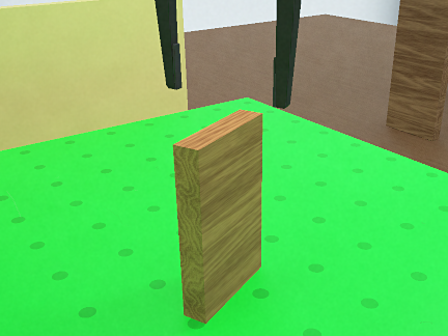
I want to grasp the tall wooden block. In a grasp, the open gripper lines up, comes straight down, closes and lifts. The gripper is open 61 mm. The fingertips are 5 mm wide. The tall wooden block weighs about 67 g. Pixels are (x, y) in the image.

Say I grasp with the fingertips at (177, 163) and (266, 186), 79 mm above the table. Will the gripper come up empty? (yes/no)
no
